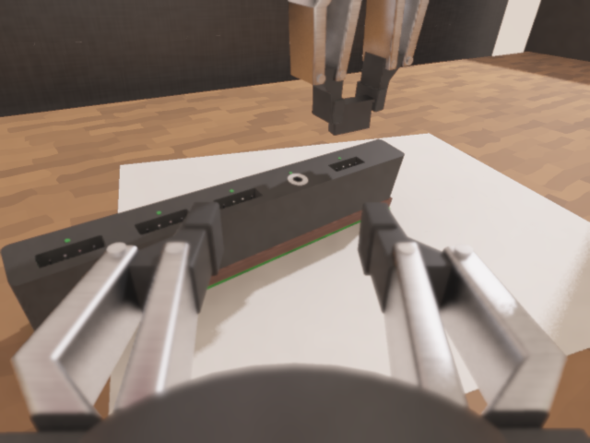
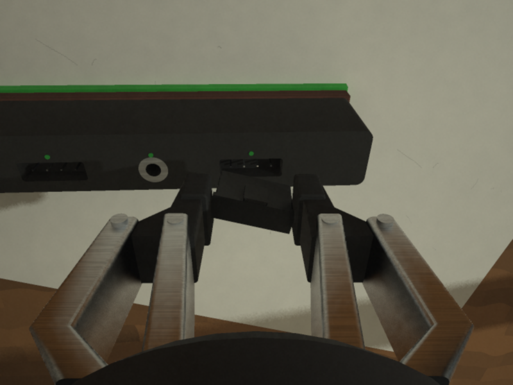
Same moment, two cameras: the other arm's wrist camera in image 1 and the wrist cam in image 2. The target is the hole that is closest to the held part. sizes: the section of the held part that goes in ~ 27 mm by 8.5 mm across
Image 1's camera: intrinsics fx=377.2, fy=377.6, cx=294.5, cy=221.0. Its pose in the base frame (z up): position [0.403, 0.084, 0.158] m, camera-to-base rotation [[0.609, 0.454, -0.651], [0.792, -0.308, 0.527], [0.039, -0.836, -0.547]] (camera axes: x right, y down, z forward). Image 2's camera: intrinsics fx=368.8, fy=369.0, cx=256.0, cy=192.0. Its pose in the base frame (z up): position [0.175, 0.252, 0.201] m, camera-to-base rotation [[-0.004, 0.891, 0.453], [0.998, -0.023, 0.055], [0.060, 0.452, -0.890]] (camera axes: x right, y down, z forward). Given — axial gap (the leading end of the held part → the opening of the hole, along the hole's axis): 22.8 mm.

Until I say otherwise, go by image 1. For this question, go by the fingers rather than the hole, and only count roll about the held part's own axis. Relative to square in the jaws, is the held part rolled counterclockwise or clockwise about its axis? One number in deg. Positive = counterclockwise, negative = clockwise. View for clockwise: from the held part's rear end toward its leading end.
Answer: -13
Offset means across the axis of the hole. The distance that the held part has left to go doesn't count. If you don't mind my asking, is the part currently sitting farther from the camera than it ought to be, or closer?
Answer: farther
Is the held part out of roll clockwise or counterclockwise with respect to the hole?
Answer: clockwise
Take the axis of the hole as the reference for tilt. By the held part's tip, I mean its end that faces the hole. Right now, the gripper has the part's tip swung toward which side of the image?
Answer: Right
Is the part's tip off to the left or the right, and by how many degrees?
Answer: The right, 7°
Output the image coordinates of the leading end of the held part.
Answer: [348, 129]
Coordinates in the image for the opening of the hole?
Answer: [346, 163]
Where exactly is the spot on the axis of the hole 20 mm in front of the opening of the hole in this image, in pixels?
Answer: [353, 137]
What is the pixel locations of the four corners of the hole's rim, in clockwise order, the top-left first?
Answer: [327, 165], [356, 156], [365, 162], [336, 171]
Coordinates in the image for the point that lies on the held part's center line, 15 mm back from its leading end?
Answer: [350, 107]
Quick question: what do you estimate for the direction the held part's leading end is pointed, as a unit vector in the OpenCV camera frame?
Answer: [0.01, 0.79, 0.62]
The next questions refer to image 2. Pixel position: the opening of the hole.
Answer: [251, 168]
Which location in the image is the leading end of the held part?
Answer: [254, 187]
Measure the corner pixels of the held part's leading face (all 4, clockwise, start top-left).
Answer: [221, 169], [291, 185], [285, 204], [217, 189]
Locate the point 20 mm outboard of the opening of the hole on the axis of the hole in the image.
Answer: [253, 194]
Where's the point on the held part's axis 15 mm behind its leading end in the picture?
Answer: [252, 207]
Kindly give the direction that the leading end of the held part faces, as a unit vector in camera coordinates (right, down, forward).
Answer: [0.03, -0.49, 0.87]
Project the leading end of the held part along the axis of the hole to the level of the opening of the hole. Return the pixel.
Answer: [251, 157]
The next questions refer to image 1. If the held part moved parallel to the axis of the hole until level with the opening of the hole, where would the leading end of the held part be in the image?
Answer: [342, 160]
